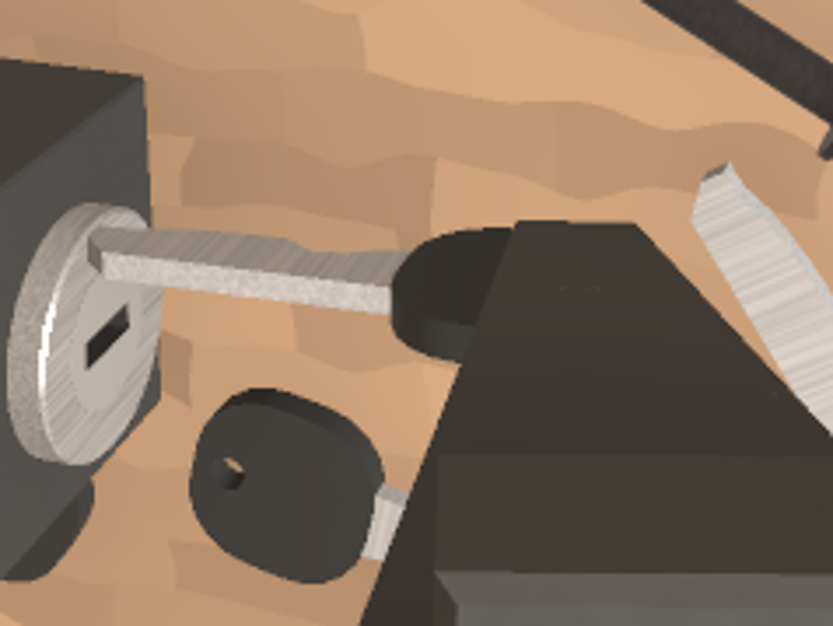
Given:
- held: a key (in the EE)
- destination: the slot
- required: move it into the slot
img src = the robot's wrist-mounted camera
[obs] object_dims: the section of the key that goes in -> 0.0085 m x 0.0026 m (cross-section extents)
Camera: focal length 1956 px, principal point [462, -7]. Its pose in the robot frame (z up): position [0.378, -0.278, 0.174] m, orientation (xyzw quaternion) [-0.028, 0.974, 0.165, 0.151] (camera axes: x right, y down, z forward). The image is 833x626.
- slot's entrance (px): [107, 336]
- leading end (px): [93, 243]
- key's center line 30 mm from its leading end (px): [397, 281]
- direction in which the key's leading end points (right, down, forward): [-0.96, -0.08, 0.26]
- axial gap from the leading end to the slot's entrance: 0.2 mm
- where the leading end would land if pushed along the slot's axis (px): [91, 243]
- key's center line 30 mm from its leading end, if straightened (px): [394, 290]
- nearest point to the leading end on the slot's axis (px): [109, 336]
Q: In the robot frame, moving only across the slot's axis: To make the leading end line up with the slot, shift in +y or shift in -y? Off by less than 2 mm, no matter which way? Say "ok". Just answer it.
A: +y
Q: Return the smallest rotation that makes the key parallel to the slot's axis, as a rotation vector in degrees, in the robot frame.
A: [0, 2, -1]
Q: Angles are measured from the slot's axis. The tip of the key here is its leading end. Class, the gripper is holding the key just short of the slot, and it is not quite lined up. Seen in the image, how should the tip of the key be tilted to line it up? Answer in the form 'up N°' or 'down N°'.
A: up 2°
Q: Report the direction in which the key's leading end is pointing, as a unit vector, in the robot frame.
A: [1.00, 0.01, 0.03]
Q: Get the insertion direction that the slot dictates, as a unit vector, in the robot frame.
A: [1.00, 0.00, 0.00]
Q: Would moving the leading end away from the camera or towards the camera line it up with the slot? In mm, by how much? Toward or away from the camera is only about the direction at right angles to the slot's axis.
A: away, 7.1 mm
